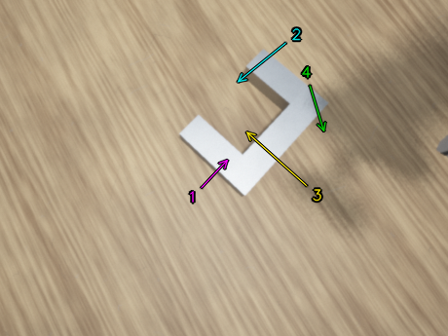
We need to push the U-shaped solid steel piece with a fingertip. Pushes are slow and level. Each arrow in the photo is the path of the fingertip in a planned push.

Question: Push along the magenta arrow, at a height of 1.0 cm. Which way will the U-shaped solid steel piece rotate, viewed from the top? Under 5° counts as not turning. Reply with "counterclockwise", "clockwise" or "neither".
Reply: neither
